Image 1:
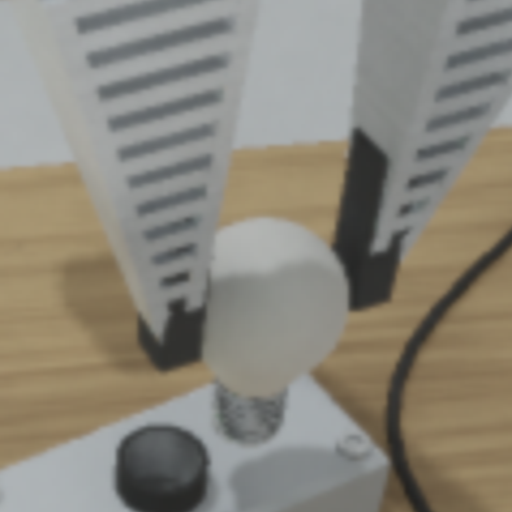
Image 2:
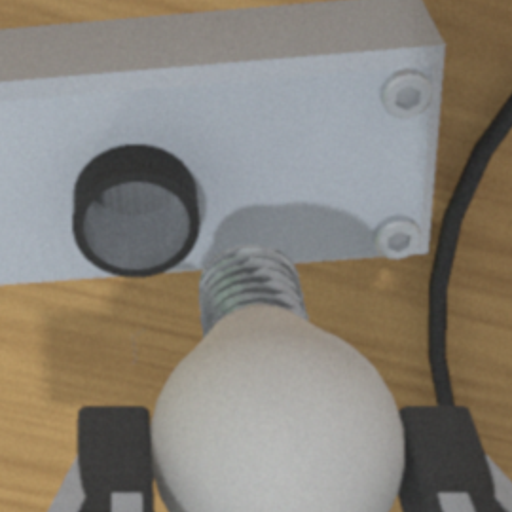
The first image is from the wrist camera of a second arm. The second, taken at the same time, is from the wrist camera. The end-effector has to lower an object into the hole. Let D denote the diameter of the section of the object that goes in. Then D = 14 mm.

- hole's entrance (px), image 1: [162, 458]
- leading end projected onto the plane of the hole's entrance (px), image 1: [242, 448]
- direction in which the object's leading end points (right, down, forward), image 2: [0.00, -0.59, 0.81]
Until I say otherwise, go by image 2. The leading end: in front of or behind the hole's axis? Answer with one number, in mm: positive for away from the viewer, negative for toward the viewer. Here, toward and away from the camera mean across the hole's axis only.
+5.7
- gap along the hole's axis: 8.1 mm
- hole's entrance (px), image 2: [136, 226]
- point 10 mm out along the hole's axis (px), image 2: [138, 269]
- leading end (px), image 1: [246, 420]
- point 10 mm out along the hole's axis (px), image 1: [165, 424]
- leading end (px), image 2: [247, 282]
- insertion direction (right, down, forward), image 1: [0.04, 0.67, 0.74]
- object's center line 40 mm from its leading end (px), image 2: [284, 502]
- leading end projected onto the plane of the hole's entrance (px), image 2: [242, 248]
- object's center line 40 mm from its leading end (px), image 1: [268, 265]
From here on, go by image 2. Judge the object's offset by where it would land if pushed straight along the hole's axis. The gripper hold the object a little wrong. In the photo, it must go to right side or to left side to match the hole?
Left side
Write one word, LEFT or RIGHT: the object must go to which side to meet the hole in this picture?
LEFT
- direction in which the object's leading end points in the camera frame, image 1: [0.04, 0.67, 0.74]
